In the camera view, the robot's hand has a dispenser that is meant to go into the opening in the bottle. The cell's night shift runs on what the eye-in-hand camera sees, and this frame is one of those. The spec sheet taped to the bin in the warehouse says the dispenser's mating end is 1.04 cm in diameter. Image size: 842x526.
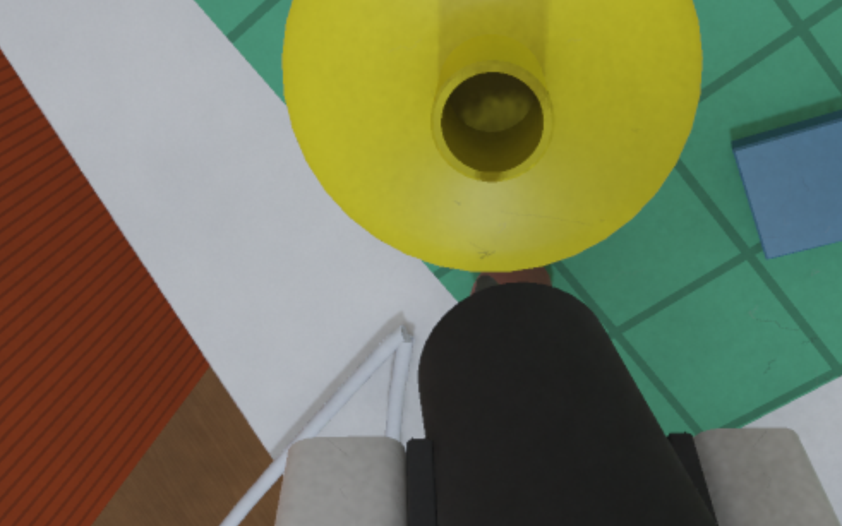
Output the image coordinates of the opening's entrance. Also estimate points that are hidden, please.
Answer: (492, 123)
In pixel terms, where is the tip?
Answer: (485, 283)
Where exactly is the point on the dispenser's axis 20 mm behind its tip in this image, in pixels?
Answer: (512, 361)
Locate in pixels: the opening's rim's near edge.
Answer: (491, 71)
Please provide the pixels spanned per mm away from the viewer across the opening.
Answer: 8.2
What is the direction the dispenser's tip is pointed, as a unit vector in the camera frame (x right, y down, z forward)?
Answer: [-0.10, -0.32, 0.94]
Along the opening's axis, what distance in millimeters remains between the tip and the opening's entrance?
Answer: Can't tell exactly from nearly end-on: about 0 to 12 mm. A side view would help.
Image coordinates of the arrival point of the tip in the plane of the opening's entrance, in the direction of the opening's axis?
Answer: (485, 253)
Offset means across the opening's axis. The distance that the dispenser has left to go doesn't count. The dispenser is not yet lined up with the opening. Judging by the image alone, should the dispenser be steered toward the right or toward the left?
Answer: Toward the right
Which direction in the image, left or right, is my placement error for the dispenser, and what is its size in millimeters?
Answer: Left, 1.1 mm
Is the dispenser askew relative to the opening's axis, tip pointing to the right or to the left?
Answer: Left
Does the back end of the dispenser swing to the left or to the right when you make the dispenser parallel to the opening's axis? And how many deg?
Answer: 7 degrees left
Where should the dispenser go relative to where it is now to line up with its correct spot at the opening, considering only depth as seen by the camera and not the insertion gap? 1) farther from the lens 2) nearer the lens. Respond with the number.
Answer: 2
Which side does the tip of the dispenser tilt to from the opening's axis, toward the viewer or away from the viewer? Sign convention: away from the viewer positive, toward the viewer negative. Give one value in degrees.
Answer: -1
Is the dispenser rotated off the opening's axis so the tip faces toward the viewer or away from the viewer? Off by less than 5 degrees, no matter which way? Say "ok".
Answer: ok
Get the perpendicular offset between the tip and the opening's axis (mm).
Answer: 16.7
